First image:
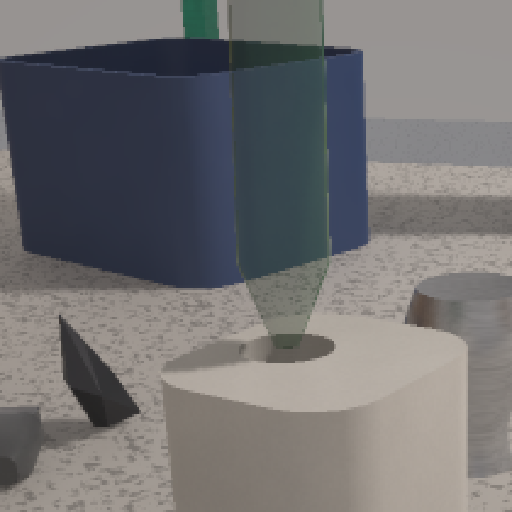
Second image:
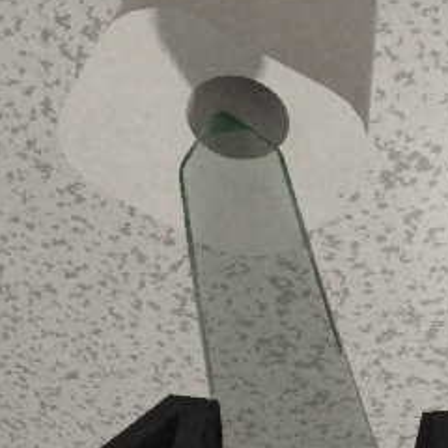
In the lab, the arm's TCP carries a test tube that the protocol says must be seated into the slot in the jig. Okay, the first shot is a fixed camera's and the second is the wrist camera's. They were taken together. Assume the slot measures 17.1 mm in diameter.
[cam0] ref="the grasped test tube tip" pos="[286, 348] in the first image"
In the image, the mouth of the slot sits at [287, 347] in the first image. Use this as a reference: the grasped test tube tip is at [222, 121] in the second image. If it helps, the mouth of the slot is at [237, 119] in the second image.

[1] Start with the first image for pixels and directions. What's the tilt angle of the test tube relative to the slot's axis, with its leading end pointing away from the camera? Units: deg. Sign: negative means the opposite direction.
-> -17
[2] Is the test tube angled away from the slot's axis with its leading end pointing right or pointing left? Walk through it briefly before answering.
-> Leading end at [286, 348]
50 mm back along its center line: [277, 52]
If it were straight, that would be at [268, 47]
The difference has a component of 9.0 px right
At about 6.09 px/mm, that's 9.0 / 6.09 = 1.5 mm
Its rear end leans asin(1.5 / 50) = 2° that way, so its leading end points left
=> left
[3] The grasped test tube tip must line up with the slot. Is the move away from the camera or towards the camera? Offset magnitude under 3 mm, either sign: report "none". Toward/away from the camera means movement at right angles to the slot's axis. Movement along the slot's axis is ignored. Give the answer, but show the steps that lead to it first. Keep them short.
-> The first image: leading end at [286, 348], slot at [287, 347]
The second image: leading end at [222, 121], slot at [237, 119]
Let g be the gap along the axis, d the offset away from the first image's camera, and s the offset to the right in the first image
s ≈ -0.1 mm
In the first image it looks 0.0 mm out along the axis: 0.95 g + 0.3 d = 0.0
In the second image it looks -2.2 mm across the axis (right is positive): 0.91 d + 0.42 s = -2.2
Solving: g = 0.7 mm, d = -2.4 mm
=> none
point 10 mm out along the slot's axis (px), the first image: [283, 292]
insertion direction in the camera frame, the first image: [0.03, 0.91, 0.42]
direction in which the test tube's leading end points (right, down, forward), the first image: [0.02, 0.99, 0.13]
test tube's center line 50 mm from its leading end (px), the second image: [271, 346]
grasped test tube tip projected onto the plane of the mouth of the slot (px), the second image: [222, 119]
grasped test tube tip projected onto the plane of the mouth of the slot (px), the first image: [286, 352]
